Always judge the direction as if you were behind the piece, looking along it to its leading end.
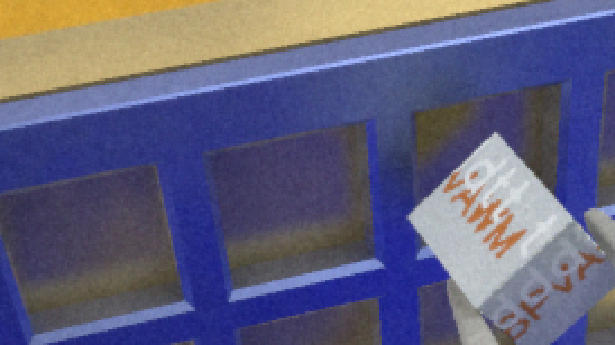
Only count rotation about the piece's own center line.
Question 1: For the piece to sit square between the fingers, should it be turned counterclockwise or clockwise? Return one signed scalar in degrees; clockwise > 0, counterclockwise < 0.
19
